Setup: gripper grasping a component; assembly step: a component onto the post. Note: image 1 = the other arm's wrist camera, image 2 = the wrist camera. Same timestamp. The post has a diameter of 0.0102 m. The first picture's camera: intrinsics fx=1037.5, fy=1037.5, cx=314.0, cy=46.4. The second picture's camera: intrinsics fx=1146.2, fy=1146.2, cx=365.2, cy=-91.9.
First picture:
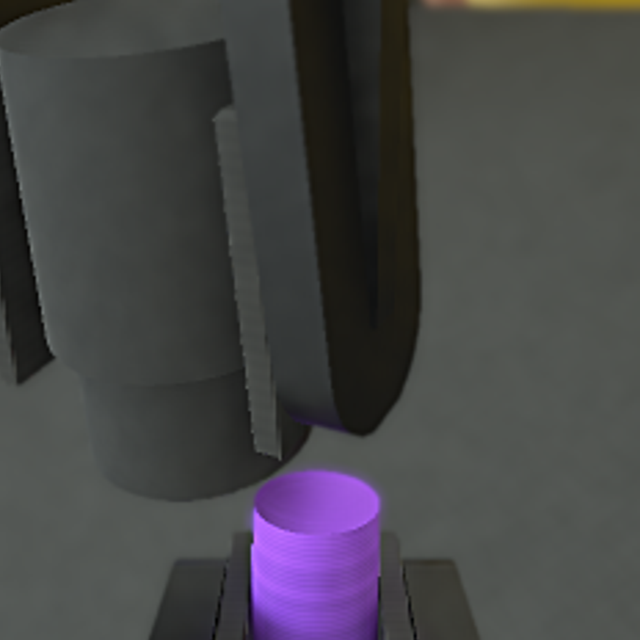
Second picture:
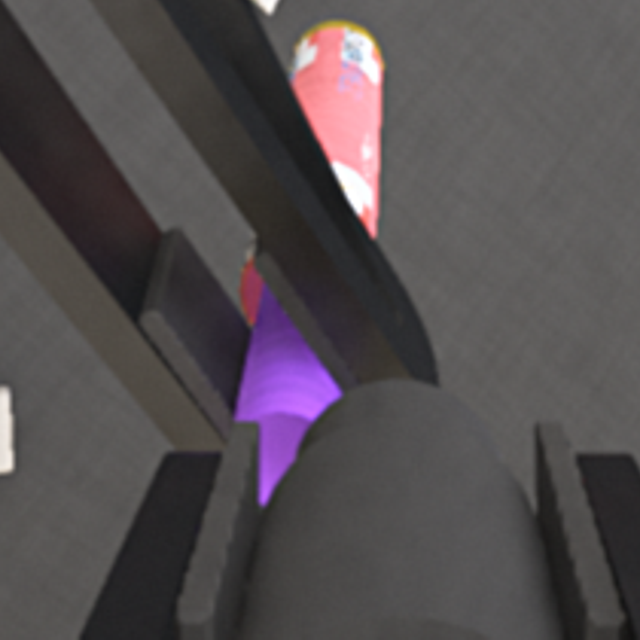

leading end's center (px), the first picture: (204, 427)
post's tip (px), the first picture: (316, 500)
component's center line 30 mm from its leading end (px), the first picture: (158, 91)
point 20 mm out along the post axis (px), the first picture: (319, 258)
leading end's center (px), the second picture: (397, 484)
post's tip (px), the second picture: (283, 460)
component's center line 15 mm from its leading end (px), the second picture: (398, 588)
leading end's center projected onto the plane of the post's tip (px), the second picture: (397, 453)
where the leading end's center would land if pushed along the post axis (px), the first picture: (204, 472)
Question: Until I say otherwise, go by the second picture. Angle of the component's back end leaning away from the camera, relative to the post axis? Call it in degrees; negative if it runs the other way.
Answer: -12
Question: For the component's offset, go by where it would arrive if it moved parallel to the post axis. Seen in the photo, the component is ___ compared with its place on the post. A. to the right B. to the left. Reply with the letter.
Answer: A
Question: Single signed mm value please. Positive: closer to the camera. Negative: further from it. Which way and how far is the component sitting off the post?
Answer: 1.5
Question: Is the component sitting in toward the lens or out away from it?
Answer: in
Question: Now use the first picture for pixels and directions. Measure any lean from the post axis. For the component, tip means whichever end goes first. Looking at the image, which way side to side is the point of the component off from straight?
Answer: Right
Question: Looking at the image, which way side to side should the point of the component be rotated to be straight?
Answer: Left
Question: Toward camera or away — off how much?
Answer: 4.9 mm away from the camera.
